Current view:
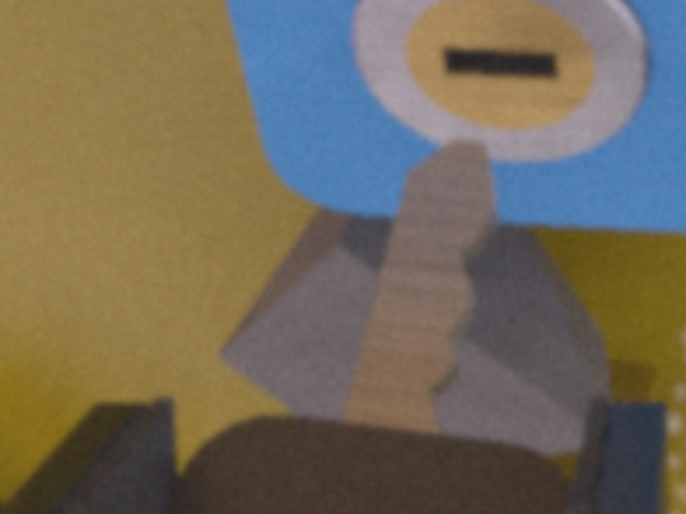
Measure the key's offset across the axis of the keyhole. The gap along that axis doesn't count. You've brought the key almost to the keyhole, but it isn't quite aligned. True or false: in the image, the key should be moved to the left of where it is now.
False
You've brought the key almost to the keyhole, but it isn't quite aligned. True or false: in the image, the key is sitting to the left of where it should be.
True
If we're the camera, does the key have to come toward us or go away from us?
toward us
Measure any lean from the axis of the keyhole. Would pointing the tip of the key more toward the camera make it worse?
Yes
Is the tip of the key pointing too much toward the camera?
Yes
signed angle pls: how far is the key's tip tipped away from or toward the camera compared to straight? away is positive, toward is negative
-15°
